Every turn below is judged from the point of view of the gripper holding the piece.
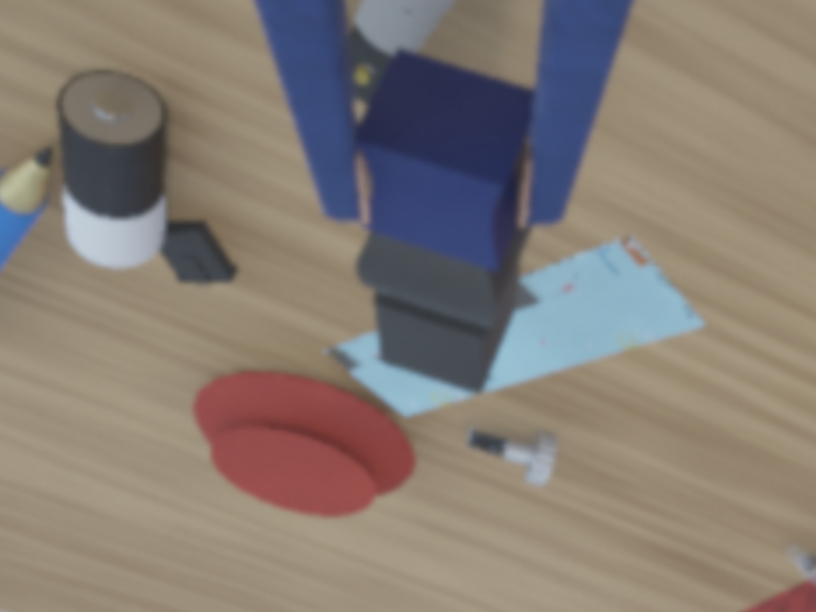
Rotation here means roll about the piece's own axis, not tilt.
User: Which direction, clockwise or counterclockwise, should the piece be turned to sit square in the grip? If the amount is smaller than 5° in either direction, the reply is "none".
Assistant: counterclockwise

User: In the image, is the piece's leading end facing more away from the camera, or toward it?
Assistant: away

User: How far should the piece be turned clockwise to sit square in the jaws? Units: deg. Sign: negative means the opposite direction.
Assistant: -20
